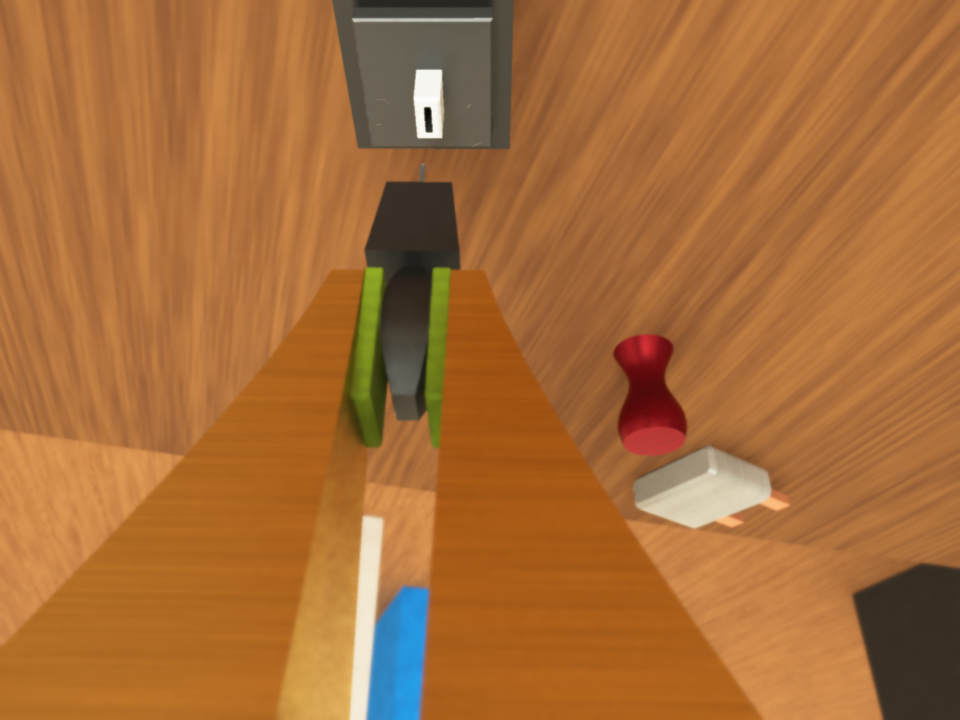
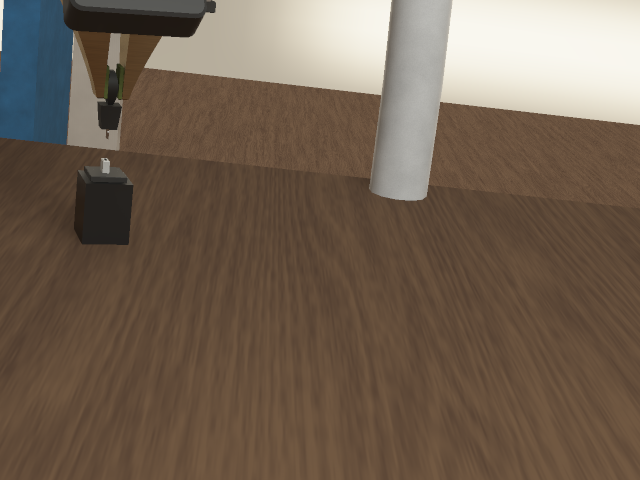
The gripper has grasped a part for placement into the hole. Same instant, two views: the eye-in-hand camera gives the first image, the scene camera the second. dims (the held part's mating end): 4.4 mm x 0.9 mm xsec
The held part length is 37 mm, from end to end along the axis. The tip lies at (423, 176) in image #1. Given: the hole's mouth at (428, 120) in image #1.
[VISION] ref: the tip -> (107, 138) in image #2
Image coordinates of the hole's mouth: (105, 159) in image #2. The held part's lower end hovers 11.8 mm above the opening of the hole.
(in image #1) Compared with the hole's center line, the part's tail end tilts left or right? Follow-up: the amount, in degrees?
0°
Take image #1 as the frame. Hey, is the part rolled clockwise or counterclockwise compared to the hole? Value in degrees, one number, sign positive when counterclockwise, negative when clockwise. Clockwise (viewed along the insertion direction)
0
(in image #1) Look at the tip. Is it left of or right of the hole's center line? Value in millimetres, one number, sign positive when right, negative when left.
0.0
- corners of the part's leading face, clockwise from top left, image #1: (419, 164), (426, 164), (428, 188), (421, 188)
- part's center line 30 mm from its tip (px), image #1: (409, 355)
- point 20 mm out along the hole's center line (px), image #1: (420, 219)
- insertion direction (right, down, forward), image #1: [0.02, -0.83, 0.56]
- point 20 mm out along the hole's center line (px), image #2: (108, 123)
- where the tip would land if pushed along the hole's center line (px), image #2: (105, 159)
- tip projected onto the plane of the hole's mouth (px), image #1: (428, 120)
